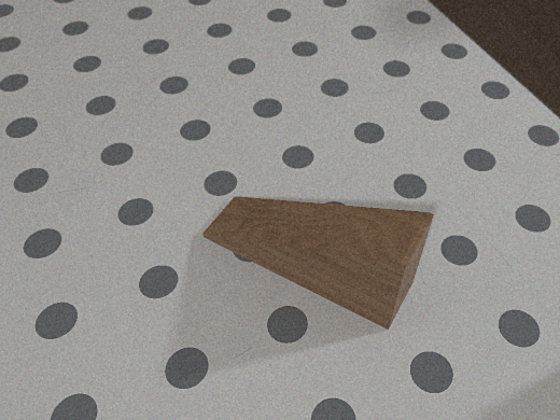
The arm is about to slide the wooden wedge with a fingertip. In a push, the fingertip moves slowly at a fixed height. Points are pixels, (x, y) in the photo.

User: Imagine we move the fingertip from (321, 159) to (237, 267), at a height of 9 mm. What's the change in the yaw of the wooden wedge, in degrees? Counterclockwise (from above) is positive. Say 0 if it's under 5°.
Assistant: 42
